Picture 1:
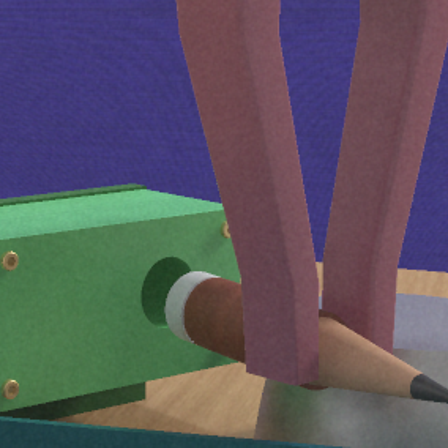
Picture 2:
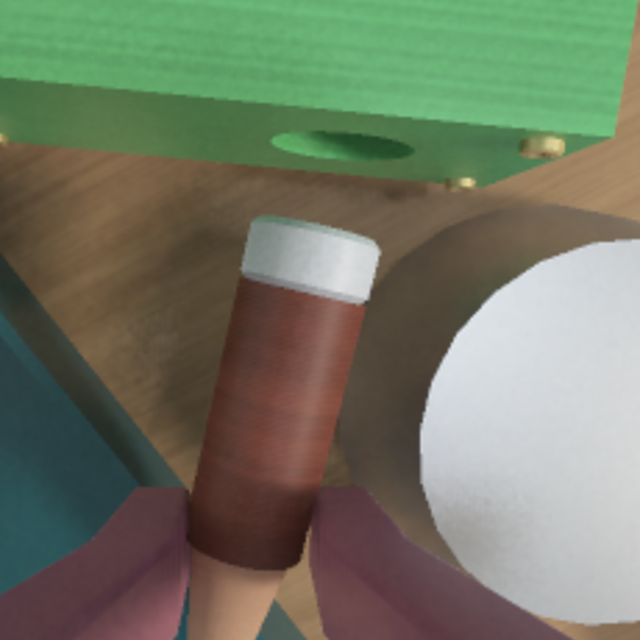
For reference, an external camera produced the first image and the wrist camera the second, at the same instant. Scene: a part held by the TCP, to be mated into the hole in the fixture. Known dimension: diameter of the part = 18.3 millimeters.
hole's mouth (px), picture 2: (341, 147)
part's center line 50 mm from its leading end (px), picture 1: (328, 354)
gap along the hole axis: 10.9 mm
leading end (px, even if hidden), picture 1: (192, 305)
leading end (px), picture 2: (317, 229)

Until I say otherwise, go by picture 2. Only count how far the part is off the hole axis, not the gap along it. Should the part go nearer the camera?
Yes
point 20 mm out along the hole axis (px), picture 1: (223, 307)
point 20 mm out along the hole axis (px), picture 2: (325, 297)
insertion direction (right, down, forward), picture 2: [0.09, -0.98, -0.19]

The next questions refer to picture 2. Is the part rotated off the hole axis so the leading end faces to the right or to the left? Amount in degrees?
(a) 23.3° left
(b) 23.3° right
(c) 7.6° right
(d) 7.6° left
c
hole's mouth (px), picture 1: (168, 292)
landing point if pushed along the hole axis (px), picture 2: (326, 147)
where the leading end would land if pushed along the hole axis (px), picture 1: (162, 297)

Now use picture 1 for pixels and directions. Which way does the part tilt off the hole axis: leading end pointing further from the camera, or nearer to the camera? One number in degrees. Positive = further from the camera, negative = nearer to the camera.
7.1

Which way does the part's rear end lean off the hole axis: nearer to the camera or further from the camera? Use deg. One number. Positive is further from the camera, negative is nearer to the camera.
-7.1

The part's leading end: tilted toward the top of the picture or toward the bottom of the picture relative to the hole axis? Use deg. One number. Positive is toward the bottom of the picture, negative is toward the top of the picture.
-2.7
